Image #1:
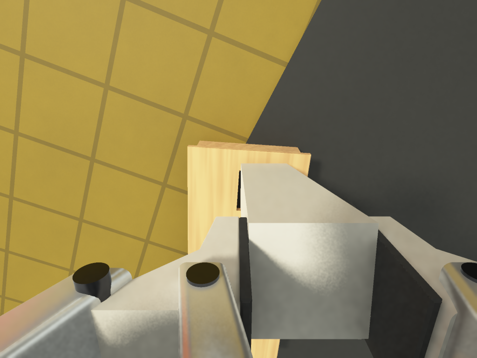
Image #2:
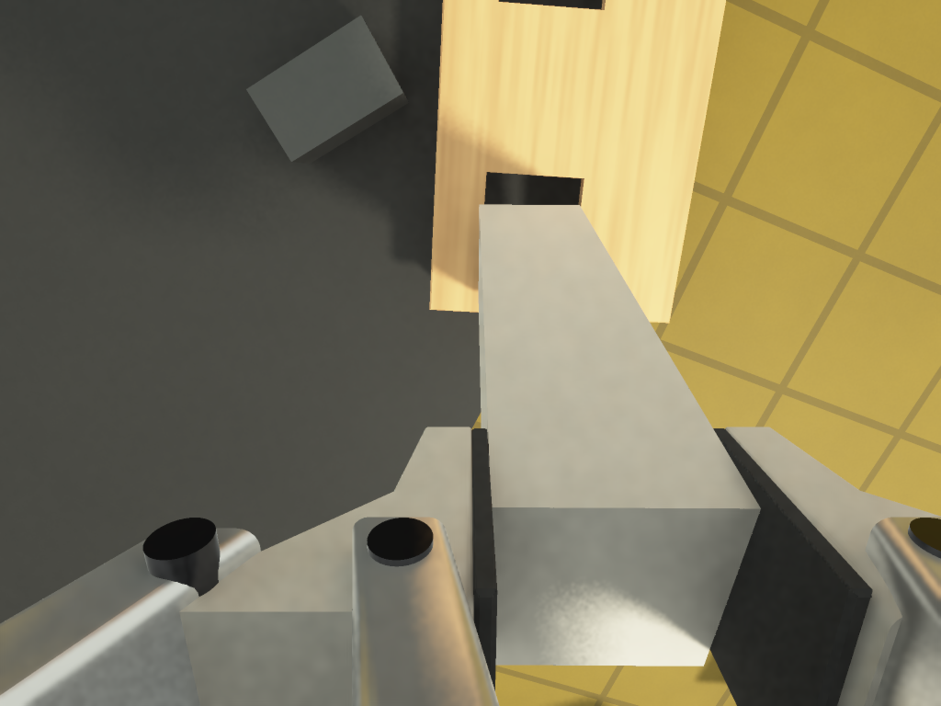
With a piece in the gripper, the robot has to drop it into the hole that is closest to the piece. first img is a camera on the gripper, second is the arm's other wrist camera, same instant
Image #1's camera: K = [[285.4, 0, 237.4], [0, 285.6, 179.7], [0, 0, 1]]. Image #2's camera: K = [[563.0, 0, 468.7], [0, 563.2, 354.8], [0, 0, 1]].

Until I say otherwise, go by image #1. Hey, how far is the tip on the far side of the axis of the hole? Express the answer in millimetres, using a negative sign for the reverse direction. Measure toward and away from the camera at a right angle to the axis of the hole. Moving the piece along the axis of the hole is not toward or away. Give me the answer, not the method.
-6
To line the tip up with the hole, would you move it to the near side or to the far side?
far side
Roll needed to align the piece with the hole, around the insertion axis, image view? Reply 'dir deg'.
cw 3.7
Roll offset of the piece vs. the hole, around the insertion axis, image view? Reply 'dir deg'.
ccw 3.7
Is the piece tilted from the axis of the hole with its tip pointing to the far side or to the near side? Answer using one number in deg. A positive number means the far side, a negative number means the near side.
12.3
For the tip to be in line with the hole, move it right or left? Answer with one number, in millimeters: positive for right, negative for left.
-2
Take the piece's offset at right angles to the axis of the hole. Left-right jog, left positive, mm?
2 mm
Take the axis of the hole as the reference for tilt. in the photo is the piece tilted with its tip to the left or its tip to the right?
left
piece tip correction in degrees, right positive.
3.5
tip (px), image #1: (263, 185)
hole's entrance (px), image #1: (259, 192)
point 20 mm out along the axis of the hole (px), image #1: (261, 209)
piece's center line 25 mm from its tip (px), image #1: (268, 196)
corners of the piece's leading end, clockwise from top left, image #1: (240, 163), (286, 163), (285, 207), (240, 207)
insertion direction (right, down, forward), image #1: [0.03, -0.38, 0.92]
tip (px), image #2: (526, 252)
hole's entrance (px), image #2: (530, 225)
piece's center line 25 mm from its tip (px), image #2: (536, 293)
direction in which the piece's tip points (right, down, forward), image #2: [0.00, -0.51, 0.86]
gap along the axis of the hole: 5 mm
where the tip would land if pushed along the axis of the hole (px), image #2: (524, 250)
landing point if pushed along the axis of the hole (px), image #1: (262, 182)
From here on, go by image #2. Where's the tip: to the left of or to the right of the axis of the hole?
left
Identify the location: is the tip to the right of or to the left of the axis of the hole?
left
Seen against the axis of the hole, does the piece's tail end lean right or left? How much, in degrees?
1.7 deg left
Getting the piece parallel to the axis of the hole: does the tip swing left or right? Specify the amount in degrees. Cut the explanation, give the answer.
1.7 deg left
